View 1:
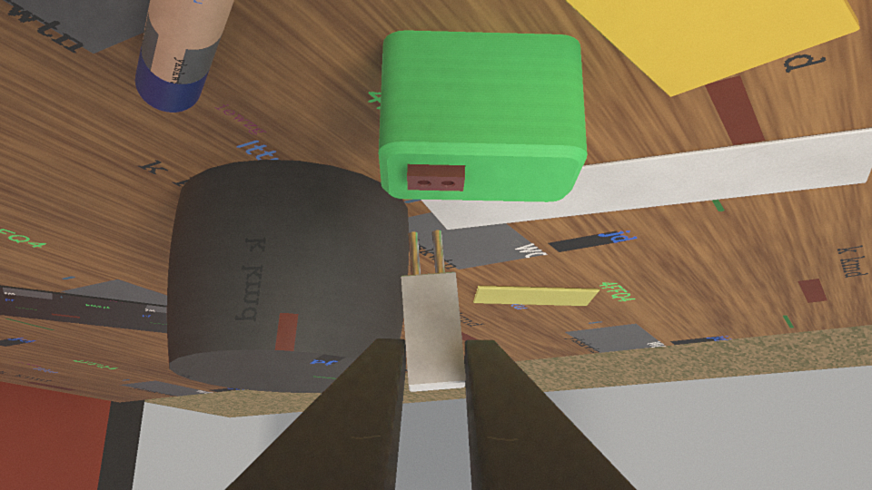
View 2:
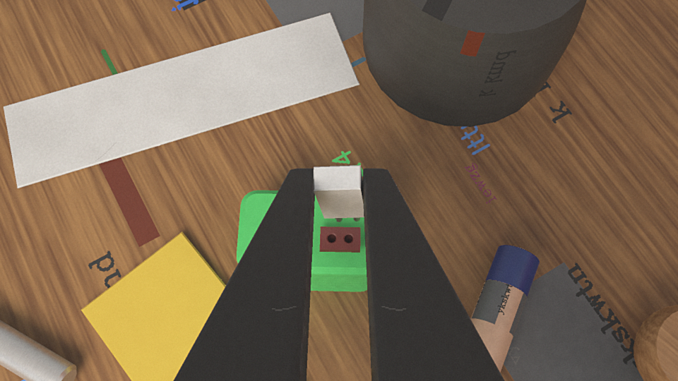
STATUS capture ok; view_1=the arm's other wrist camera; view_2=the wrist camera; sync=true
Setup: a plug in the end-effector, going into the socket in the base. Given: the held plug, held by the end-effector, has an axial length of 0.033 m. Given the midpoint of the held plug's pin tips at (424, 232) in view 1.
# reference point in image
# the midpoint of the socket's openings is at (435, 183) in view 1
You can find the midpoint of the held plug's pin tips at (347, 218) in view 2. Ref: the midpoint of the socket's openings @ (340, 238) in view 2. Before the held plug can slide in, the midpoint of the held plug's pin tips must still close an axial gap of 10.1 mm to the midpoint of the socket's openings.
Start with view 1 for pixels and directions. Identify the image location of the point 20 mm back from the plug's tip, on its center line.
(432, 323)

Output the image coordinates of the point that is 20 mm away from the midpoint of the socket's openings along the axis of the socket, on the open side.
(434, 272)

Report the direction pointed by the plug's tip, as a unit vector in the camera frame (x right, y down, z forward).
[-0.08, -0.93, 0.35]

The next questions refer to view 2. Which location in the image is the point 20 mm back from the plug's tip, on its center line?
(341, 195)

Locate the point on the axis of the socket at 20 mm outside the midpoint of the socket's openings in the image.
(340, 218)

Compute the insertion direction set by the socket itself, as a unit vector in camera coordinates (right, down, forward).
[0.00, 0.35, 0.94]

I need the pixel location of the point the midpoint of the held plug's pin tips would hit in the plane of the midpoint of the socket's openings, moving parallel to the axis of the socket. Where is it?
(347, 228)

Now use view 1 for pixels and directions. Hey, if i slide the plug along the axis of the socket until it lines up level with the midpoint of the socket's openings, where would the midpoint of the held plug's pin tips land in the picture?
(425, 189)

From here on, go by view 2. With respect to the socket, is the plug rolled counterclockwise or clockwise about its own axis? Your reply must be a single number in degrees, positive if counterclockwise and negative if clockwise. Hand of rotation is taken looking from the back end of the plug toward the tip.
+1

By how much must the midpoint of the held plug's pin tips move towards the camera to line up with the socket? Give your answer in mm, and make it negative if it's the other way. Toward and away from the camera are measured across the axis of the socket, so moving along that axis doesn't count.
+3.1

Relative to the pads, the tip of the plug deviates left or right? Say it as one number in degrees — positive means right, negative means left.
+5

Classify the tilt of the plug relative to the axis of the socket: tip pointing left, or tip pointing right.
Right

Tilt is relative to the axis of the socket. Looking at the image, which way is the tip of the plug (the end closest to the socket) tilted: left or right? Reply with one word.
right

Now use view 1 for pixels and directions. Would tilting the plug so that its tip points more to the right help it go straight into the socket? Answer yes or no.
yes
